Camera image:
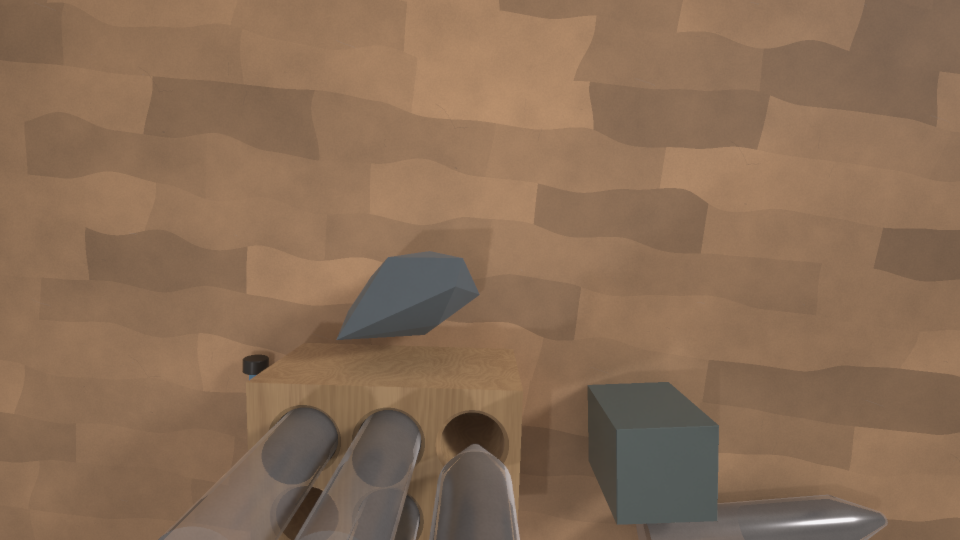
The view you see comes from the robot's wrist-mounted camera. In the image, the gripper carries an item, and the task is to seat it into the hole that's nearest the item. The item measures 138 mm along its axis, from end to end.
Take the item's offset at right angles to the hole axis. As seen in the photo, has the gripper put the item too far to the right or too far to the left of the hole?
It has put it too far to the right.
